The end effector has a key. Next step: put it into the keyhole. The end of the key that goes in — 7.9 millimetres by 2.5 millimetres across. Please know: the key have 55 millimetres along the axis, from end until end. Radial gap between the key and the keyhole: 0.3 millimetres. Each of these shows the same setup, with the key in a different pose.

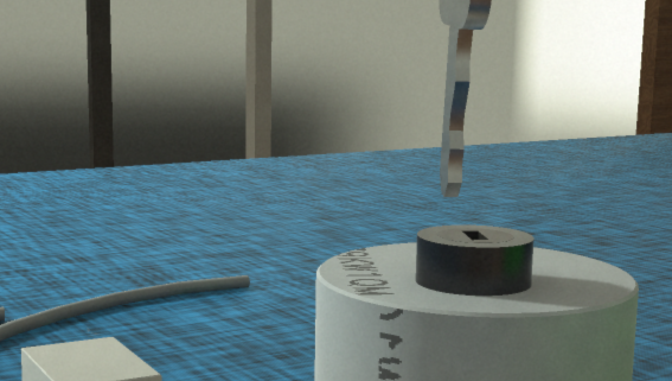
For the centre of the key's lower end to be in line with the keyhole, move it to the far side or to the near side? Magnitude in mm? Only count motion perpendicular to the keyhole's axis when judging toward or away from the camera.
far side, 3.7 mm

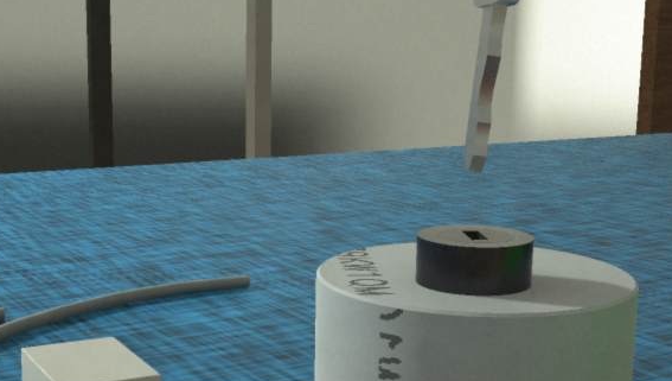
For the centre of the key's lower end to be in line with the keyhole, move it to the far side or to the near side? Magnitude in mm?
near side, 1.4 mm

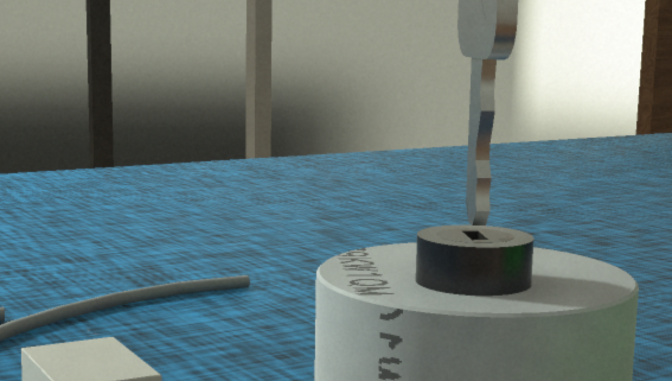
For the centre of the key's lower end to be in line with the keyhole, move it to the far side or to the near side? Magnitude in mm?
far side, 1.6 mm

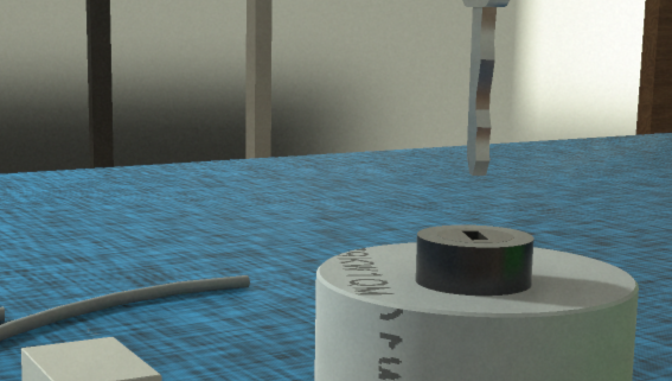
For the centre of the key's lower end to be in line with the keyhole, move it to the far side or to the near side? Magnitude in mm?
0.0 mm

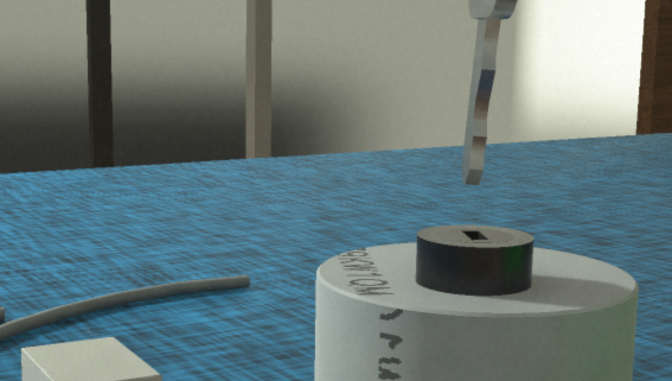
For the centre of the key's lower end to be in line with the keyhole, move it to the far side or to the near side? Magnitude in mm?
near side, 1.1 mm

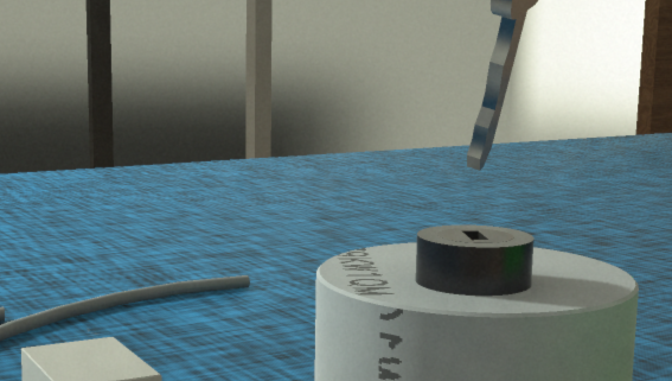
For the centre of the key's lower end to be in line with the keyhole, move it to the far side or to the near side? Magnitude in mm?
near side, 2.1 mm

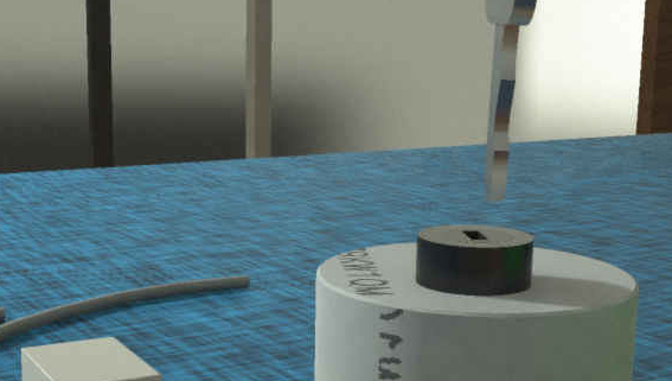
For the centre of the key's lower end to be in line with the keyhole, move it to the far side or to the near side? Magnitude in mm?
far side, 10.8 mm
